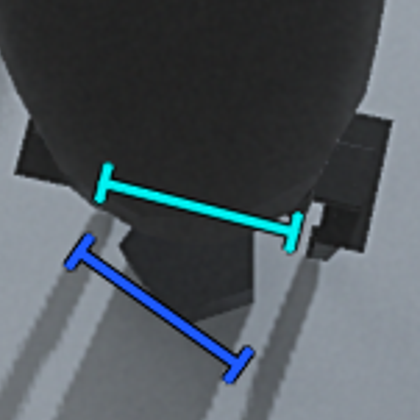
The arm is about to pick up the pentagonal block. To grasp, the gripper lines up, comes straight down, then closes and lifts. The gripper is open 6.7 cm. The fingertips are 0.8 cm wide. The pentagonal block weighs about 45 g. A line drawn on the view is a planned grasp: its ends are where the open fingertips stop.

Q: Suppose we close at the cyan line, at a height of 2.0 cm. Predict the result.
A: It's held firmly, and lifts cleanly.
